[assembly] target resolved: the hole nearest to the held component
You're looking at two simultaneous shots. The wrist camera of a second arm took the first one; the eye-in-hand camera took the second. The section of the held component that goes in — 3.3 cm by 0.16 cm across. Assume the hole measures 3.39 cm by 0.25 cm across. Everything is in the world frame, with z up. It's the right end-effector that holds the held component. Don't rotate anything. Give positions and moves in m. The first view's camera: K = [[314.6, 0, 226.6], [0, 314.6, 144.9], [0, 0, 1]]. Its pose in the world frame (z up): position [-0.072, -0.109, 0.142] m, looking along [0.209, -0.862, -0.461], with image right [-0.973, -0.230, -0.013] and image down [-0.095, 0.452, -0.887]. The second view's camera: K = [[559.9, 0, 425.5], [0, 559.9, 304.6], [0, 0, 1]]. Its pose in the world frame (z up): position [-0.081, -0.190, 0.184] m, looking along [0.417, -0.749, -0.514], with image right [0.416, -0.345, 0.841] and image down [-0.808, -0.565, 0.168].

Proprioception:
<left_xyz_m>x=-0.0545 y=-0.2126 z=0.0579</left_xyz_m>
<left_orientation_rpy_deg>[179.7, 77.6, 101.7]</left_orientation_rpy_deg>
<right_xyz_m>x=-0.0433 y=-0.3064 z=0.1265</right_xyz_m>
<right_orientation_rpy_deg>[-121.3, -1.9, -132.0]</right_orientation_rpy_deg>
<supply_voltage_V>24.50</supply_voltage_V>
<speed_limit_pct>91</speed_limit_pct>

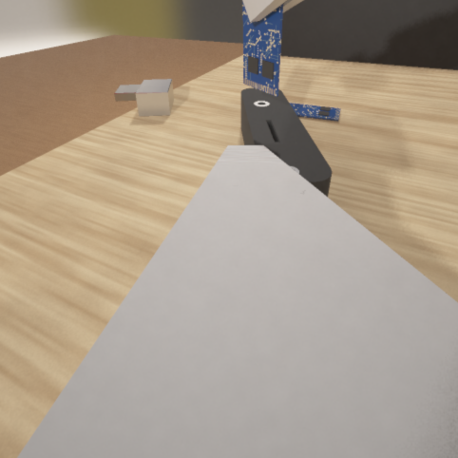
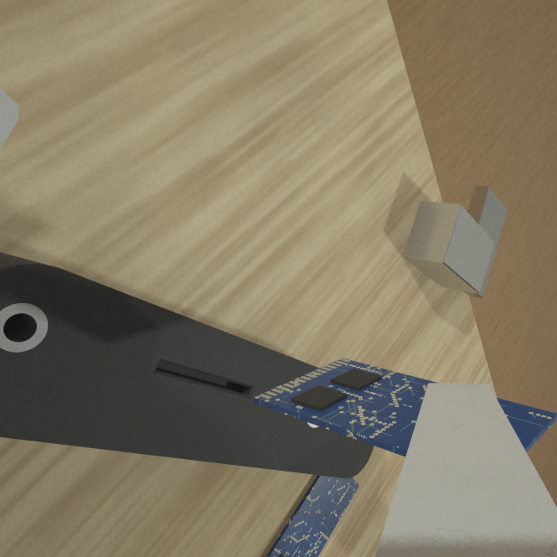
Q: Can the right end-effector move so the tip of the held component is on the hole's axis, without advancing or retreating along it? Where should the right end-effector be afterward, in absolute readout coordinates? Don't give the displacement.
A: x=-0.0533 y=-0.3020 z=0.1265
